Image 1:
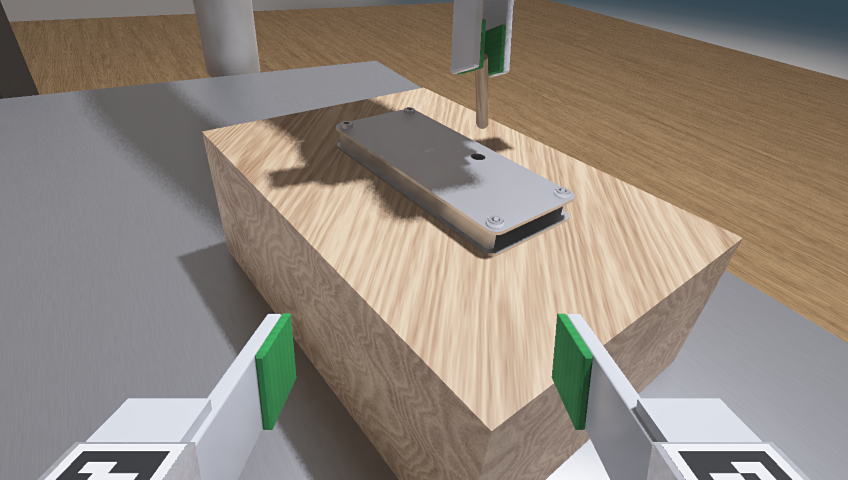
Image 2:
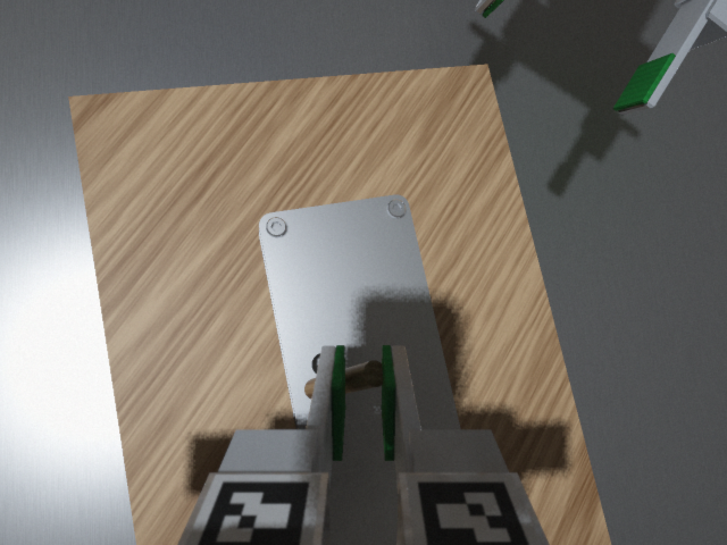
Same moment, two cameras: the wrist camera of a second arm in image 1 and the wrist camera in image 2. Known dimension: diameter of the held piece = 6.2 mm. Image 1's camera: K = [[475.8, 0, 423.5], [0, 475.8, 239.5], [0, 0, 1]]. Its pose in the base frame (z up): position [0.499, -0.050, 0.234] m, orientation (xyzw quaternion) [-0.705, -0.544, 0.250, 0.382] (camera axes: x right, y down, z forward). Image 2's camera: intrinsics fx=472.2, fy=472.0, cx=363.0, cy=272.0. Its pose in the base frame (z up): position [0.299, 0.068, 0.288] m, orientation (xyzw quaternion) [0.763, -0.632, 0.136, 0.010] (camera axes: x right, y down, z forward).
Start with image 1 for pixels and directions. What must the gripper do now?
Tilt the held piece's rear end 7 deg to the right and 17 deg away from the viewer, pivoting on its leading end. Shift the held piece 0.89 cm toward the viewer. Then push it straight in.
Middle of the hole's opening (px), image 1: x=478, y=156
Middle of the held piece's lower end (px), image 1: x=482, y=127
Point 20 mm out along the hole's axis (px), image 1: x=483, y=119
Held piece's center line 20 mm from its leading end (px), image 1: x=481, y=94
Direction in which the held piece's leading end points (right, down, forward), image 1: [0.11, 0.62, 0.78]
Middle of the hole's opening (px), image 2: x=323, y=364
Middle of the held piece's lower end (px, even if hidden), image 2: x=310, y=390
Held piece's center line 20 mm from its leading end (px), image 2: x=339, y=382
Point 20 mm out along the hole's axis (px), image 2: x=332, y=366
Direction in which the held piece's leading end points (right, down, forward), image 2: [-0.48, 0.30, 0.82]
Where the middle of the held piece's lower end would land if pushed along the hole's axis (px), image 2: x=306, y=386
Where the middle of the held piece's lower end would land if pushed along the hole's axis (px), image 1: x=479, y=149
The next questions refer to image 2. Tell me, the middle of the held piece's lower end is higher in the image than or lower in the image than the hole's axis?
Lower
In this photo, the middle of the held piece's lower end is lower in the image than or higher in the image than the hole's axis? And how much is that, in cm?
0.72 cm lower
